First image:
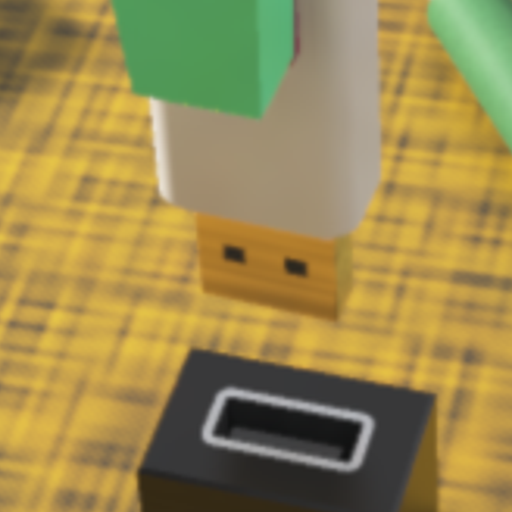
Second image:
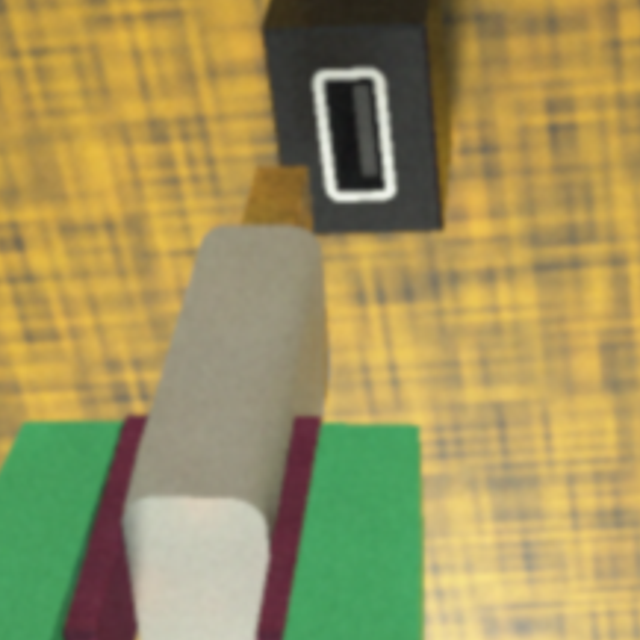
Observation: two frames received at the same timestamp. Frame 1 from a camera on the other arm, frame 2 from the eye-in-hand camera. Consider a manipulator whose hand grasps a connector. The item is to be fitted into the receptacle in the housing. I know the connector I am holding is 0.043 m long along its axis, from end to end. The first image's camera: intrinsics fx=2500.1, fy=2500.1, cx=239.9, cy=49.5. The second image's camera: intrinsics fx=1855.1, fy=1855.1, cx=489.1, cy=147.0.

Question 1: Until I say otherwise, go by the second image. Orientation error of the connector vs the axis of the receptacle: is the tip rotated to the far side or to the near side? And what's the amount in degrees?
Far side, 0.1°
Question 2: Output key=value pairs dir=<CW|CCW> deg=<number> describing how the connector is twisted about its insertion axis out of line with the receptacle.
dir=CW deg=2.6
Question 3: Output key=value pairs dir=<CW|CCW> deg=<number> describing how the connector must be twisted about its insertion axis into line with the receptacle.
dir=CCW deg=2.6
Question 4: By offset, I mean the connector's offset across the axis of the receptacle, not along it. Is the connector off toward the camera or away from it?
away
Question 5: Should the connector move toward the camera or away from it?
toward
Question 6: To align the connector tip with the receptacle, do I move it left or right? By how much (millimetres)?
Right, 4.4 mm
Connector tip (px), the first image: (277, 290)
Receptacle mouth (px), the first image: (287, 429)
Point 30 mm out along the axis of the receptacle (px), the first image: (269, 169)
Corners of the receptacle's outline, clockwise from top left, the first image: (226, 395), (365, 422), (350, 464), (209, 436)
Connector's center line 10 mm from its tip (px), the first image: (271, 203)
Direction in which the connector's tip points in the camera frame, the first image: [0.05, 0.76, 0.64]
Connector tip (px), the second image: (287, 223)
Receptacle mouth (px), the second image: (354, 136)
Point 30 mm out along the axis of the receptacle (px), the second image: (318, 339)
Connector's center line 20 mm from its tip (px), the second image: (253, 369)
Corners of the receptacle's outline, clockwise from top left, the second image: (321, 78), (375, 76), (386, 191), (335, 193)
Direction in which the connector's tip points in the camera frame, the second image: [0.04, -0.53, 0.85]
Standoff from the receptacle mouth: 11.2 mm
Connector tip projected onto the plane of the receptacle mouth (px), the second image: (302, 154)
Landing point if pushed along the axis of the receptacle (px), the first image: (283, 381)
